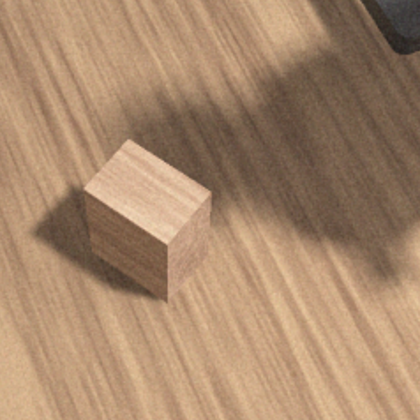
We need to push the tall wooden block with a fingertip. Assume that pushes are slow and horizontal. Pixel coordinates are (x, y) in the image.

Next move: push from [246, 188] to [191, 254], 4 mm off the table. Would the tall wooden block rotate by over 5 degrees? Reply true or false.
true
